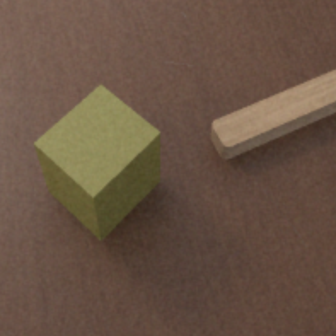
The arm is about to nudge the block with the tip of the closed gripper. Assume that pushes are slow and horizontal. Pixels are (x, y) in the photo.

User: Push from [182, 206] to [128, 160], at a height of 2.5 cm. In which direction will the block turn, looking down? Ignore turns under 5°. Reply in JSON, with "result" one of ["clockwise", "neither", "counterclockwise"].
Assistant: {"result": "counterclockwise"}
